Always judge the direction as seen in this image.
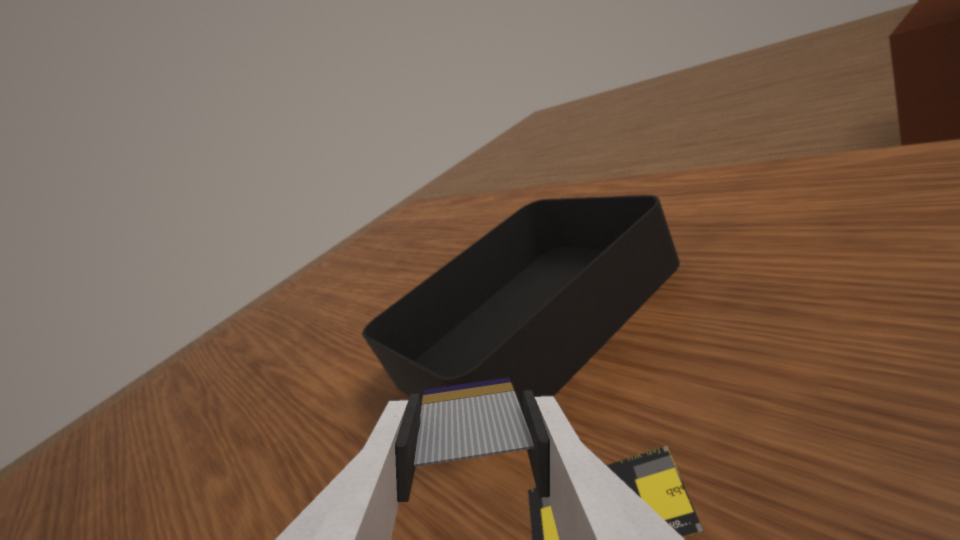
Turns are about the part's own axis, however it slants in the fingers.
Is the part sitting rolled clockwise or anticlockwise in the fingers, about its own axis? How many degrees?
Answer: Anticlockwise, 6 degrees
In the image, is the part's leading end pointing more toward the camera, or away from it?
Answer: Away
